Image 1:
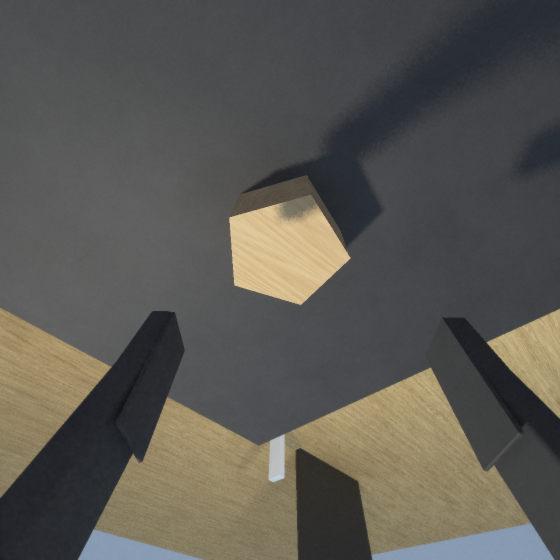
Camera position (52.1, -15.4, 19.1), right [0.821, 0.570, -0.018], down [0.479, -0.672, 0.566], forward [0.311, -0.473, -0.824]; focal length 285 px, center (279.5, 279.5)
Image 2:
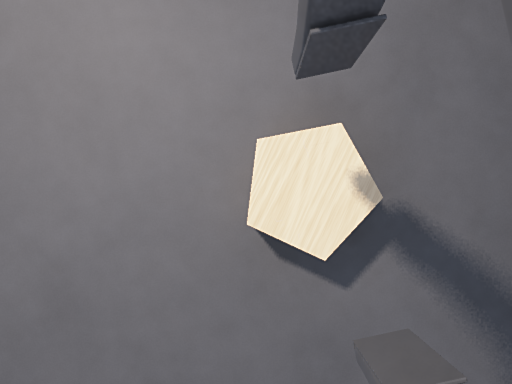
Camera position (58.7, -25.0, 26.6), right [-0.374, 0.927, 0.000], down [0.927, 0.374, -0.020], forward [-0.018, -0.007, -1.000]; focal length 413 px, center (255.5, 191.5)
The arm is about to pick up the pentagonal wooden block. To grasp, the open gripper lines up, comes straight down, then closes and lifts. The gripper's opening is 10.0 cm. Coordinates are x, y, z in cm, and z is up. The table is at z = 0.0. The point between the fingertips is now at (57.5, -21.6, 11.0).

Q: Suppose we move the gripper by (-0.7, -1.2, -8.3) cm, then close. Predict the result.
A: It's held firmly, and lifts cleanly.

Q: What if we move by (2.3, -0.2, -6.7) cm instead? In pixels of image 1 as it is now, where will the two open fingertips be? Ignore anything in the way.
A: (246, 272) and (407, 275)

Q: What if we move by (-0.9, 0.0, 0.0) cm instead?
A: (159, 322) and (417, 327)

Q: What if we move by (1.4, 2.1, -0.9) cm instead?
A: (241, 299) and (488, 305)

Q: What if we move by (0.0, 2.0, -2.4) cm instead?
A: (215, 265) and (446, 270)

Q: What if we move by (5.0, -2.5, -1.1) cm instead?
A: (256, 384) and (446, 389)

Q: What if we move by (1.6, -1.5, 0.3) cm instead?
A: (198, 371) and (430, 377)

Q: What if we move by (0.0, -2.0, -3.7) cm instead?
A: (186, 304) and (372, 308)

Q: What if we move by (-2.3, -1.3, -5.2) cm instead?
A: (161, 259) and (345, 263)
